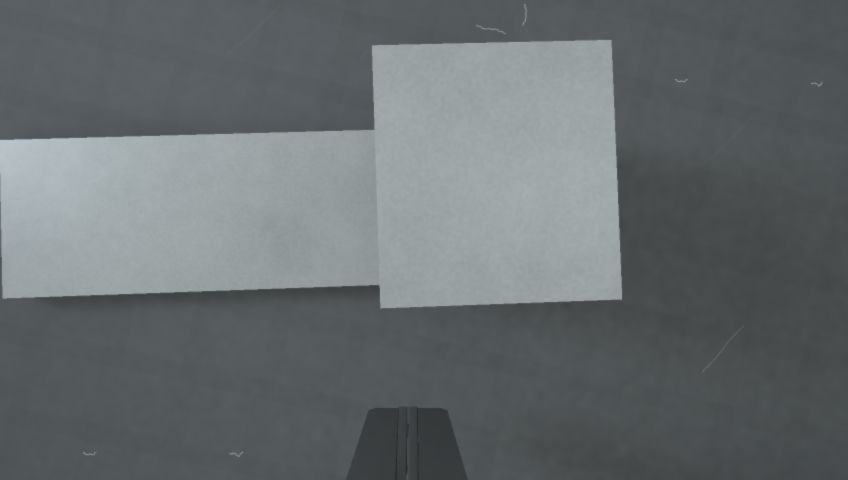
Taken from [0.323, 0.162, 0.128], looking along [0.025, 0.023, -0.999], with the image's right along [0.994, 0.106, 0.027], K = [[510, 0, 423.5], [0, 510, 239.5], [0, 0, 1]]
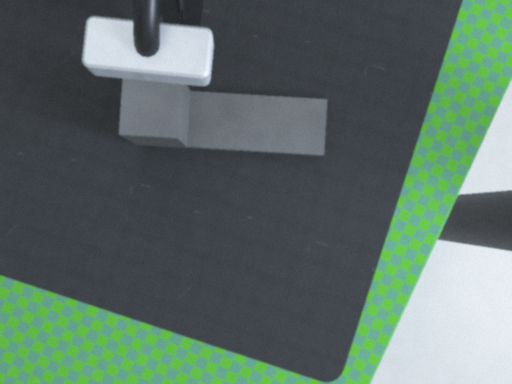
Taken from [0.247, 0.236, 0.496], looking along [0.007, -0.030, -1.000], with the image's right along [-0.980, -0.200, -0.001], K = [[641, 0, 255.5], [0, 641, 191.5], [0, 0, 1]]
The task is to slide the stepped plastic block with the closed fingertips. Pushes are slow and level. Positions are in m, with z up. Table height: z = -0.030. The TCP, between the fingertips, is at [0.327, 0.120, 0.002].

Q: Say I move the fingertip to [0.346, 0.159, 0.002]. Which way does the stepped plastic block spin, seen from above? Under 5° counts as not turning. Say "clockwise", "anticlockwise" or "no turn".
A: anticlockwise

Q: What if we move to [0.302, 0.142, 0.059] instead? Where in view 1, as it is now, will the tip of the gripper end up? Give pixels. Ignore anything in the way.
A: [234, 382]

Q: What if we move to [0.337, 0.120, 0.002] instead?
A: [450, 423]
